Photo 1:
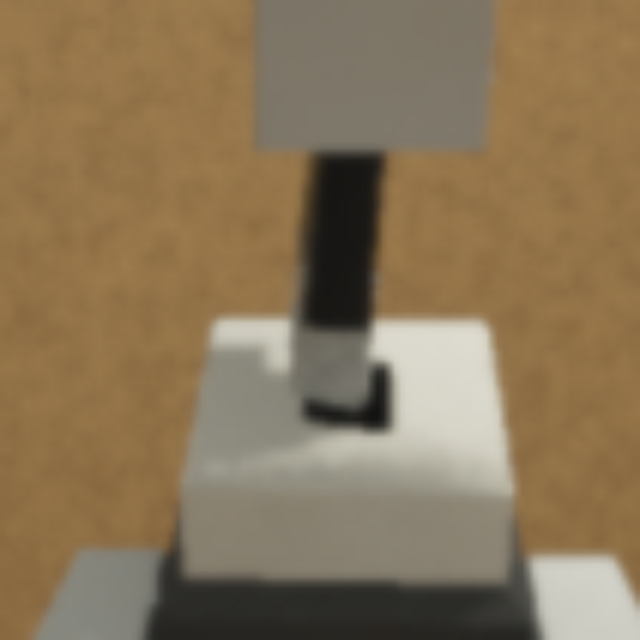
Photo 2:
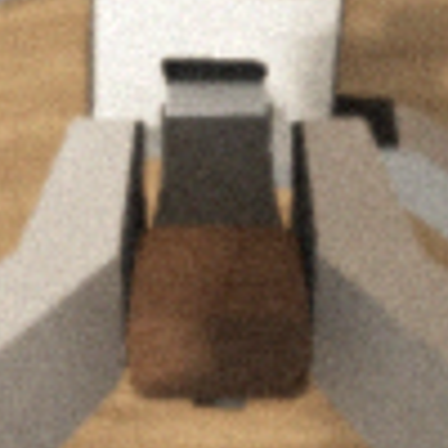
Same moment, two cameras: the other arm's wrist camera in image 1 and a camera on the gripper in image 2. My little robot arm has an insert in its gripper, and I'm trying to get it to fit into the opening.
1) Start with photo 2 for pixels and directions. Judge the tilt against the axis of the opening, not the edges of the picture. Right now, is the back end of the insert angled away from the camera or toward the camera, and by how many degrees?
Toward the camera, 4 degrees
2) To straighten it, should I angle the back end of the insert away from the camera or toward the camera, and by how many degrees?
Away from the camera, 4 degrees
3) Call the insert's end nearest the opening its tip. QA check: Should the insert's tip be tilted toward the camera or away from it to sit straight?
The tip should be tilted 4° toward the camera.
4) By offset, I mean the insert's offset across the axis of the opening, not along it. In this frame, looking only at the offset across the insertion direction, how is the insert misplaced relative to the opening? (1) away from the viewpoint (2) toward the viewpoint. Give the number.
1
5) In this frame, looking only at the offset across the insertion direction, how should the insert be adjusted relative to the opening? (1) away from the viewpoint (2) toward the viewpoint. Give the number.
2
